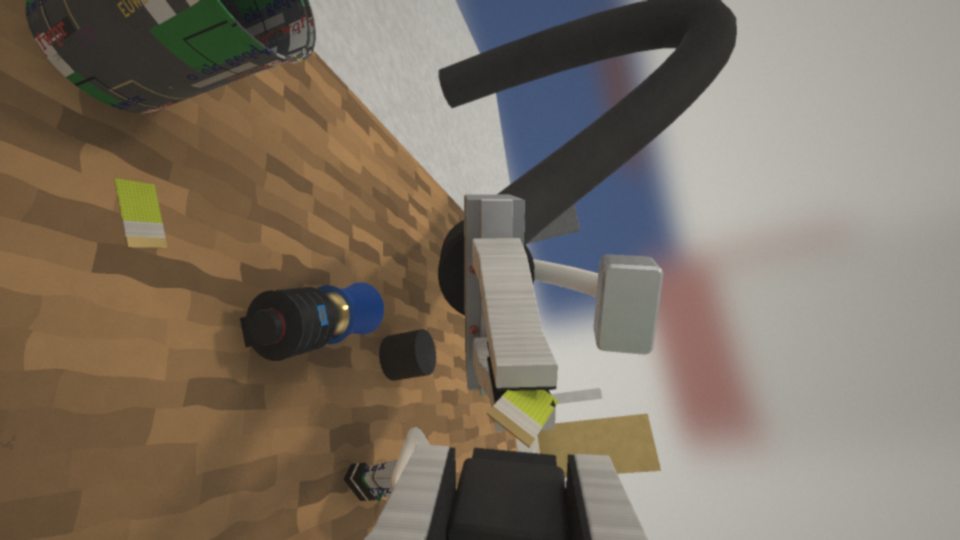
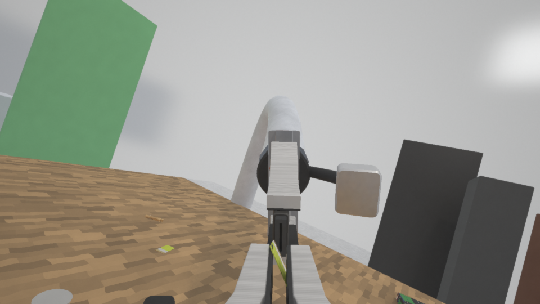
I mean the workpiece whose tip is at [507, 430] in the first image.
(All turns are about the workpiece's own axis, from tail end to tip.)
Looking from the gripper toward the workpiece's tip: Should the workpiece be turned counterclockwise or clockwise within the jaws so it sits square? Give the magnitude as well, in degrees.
26° clockwise

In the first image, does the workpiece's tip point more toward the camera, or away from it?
Toward

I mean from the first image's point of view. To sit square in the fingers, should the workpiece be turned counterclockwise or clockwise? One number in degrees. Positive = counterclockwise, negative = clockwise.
26

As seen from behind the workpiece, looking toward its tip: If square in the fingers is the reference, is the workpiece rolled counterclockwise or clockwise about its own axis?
Counterclockwise

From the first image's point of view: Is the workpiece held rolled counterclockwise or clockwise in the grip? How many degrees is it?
26° clockwise
